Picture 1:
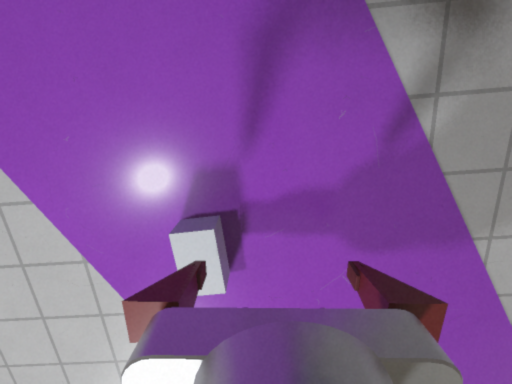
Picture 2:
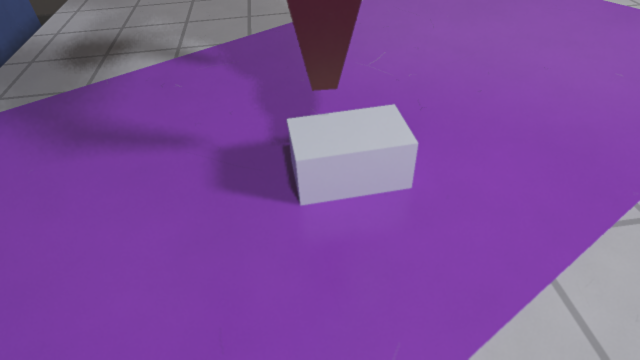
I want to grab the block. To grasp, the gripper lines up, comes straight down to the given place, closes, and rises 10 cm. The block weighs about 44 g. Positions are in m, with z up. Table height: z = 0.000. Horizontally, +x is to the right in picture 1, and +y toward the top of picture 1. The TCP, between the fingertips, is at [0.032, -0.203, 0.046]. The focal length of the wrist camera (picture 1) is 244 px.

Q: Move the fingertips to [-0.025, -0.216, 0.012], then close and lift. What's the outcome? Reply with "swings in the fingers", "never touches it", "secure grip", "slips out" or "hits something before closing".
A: secure grip

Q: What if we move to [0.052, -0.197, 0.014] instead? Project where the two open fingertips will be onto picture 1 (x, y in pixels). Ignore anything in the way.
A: [240, 237] and [359, 237]
